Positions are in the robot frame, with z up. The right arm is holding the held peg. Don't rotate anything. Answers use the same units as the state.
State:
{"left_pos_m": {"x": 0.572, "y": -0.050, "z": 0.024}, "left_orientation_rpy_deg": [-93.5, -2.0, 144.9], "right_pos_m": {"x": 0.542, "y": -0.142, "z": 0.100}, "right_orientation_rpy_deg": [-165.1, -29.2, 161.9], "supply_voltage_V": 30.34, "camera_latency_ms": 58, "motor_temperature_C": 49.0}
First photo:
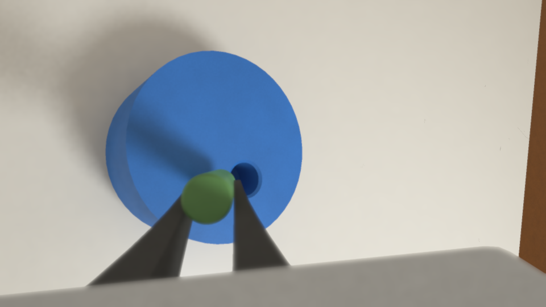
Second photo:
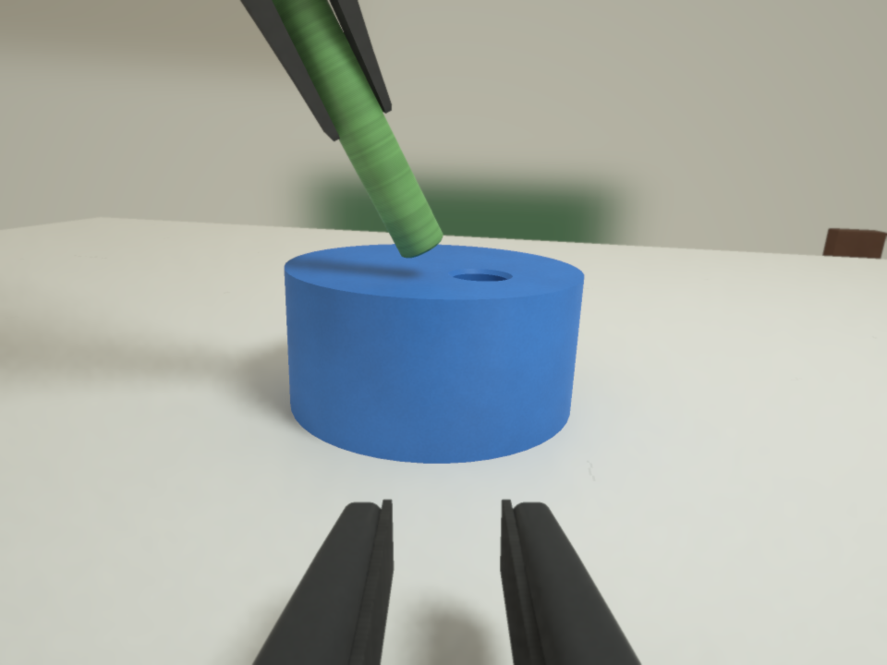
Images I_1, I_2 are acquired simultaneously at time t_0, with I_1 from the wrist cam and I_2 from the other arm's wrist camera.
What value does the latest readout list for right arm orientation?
[-165.1, -29.2, 161.9]
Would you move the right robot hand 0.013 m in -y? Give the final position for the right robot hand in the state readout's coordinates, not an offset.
{"x": 0.542, "y": -0.155, "z": 0.100}
